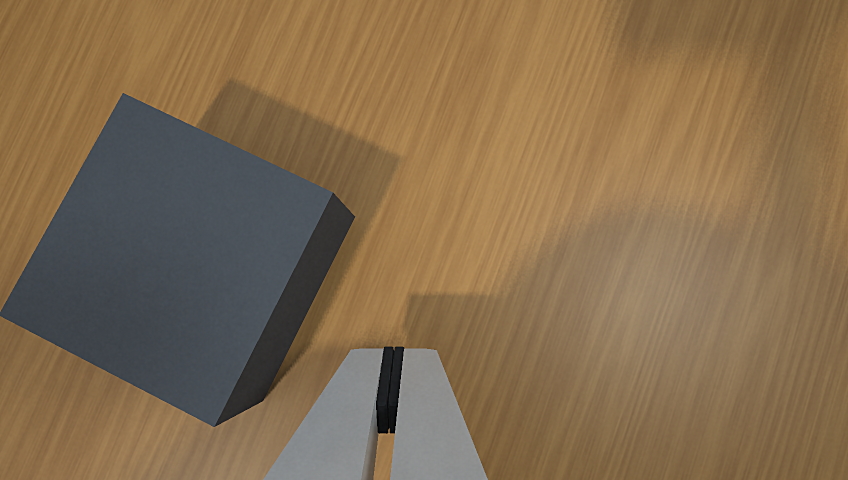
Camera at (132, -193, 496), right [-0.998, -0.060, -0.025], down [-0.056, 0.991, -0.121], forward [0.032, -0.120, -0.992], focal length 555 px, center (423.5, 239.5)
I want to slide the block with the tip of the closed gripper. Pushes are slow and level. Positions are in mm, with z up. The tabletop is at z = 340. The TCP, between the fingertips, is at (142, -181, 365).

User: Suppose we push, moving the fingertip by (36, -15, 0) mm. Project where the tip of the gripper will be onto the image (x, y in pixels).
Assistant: (245, 286)

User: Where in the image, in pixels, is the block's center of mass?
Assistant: (198, 259)

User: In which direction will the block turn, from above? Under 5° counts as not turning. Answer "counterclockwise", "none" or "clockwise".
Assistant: none
